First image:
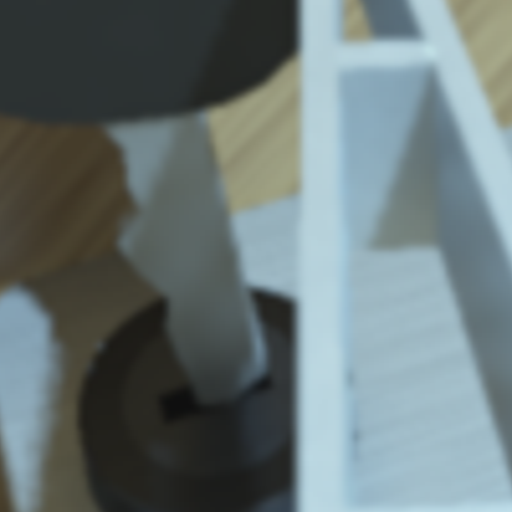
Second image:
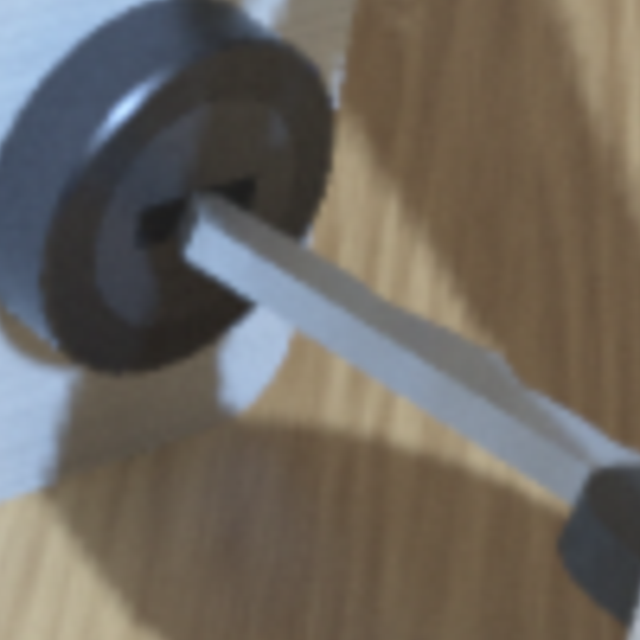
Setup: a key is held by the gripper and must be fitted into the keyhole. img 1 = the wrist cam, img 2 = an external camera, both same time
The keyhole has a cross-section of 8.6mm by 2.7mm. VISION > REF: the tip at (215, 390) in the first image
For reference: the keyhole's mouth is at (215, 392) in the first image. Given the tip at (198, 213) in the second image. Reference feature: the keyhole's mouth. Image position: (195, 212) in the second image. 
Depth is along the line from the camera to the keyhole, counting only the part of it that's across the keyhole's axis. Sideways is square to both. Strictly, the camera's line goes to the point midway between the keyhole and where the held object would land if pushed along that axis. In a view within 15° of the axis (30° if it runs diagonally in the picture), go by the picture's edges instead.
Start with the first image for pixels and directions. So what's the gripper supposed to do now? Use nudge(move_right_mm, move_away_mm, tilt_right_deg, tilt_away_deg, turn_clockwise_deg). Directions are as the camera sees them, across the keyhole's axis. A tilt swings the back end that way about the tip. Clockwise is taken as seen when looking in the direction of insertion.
nudge(-0.1, 0.0, 5, 1, -19)
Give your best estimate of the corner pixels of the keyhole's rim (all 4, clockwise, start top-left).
(156, 396), (263, 360), (274, 388), (165, 425)
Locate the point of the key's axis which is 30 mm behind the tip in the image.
(142, 115)
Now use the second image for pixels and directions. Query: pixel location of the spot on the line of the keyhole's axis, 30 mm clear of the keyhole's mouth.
(577, 493)
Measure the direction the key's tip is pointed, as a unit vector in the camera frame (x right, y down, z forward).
[-0.67, -0.43, 0.60]
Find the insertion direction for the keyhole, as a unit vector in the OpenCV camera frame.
[-0.60, -0.45, 0.66]
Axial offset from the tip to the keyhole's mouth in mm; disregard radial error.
0.3 mm
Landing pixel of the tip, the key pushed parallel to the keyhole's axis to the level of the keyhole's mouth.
(194, 211)
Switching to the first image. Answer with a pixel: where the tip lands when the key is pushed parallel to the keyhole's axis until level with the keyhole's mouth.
(216, 392)
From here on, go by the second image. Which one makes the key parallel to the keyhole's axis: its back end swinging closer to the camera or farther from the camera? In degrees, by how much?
closer, 4°
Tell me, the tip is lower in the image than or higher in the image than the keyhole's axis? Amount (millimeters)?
0.0 mm
